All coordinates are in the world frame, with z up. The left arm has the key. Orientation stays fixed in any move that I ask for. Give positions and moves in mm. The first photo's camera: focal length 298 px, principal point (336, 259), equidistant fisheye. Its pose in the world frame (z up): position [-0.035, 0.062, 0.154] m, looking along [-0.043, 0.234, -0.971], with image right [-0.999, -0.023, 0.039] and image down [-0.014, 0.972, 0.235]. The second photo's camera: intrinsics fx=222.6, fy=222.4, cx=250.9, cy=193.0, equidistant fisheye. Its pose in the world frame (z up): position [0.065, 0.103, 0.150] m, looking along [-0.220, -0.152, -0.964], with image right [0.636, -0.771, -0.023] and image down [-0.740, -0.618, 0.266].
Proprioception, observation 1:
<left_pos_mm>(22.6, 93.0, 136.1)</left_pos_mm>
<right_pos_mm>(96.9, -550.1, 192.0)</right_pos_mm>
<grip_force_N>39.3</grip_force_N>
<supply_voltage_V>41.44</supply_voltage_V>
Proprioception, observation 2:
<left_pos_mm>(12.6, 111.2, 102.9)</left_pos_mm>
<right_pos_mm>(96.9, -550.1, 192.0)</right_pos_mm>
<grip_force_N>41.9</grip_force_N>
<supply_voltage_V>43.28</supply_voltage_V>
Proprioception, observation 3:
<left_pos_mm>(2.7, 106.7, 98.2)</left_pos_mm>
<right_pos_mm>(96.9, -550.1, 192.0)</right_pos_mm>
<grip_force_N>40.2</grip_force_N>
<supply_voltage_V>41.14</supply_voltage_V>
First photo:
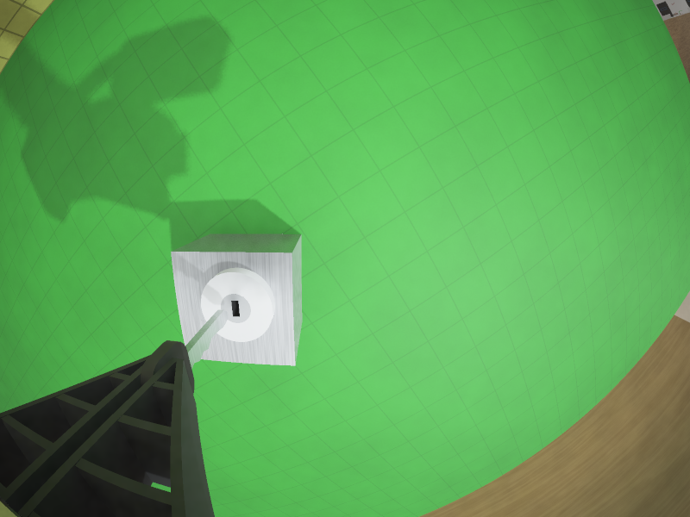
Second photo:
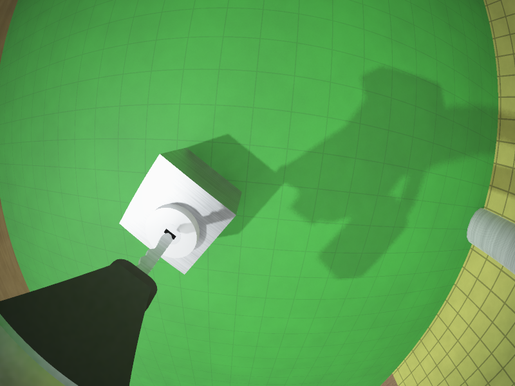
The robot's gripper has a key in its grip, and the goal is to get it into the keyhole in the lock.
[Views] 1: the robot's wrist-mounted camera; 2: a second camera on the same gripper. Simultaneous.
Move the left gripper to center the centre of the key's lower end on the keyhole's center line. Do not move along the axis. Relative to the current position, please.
(-2.6, 0.0, 0.0)
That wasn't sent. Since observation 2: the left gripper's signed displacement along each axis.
(-9.9, -4.5, -4.7)
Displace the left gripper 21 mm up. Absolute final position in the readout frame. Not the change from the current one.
(2.7, 106.7, 119.2)
